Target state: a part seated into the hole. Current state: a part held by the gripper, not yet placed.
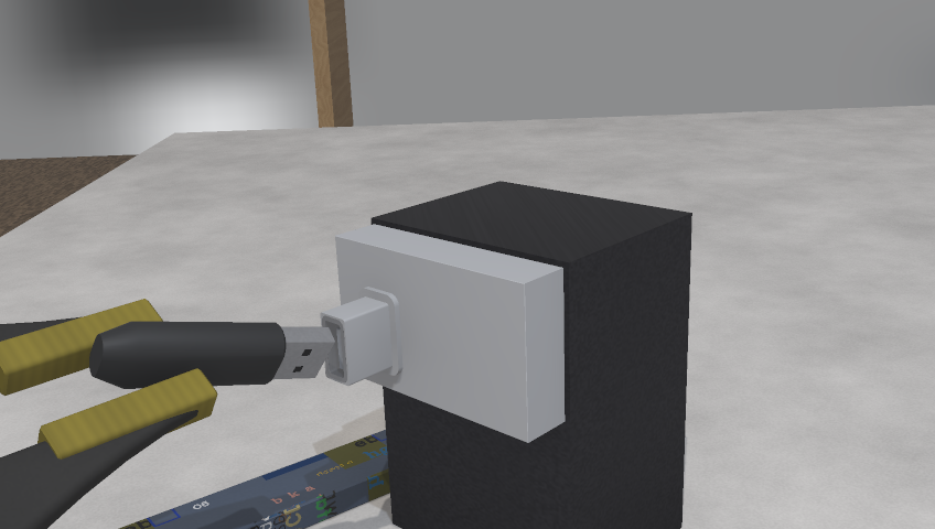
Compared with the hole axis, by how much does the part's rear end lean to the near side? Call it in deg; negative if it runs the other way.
-3
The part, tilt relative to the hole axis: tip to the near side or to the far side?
Near side
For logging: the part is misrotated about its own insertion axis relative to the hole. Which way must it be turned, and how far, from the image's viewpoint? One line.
counterclockwise 32 degrees
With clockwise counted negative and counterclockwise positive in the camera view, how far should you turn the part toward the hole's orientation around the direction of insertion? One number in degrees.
+32°
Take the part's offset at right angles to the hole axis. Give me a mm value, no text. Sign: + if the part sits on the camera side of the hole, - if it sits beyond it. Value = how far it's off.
0.9
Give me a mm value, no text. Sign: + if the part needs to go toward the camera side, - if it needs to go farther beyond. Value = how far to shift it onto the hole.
-0.9
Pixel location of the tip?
[322, 352]
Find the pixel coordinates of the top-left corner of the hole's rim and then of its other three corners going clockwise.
[325, 320], [340, 325], [344, 378], [329, 372]
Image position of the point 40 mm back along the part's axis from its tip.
[139, 355]
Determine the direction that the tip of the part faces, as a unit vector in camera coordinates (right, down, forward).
[0.79, 0.05, 0.61]
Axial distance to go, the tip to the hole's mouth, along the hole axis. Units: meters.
0.0039 m
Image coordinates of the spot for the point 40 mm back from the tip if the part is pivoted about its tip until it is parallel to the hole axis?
[157, 418]
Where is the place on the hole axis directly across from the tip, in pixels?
[320, 354]
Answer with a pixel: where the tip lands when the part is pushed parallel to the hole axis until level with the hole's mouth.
[336, 347]
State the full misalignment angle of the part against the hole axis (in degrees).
19°
